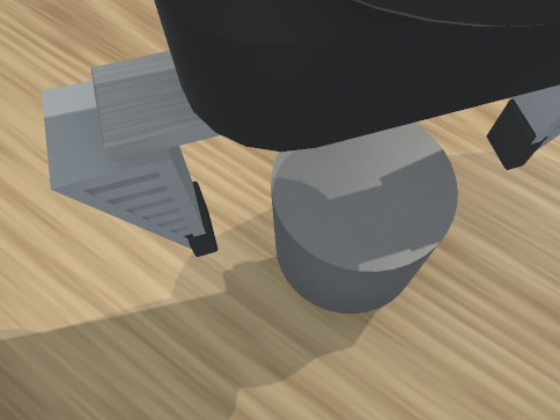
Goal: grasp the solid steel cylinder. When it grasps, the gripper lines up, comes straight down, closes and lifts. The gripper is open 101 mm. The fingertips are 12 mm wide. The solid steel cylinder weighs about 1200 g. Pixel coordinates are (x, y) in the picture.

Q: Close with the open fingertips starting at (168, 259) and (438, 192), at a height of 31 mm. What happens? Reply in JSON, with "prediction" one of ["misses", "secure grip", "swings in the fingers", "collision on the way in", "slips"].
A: {"prediction": "secure grip"}
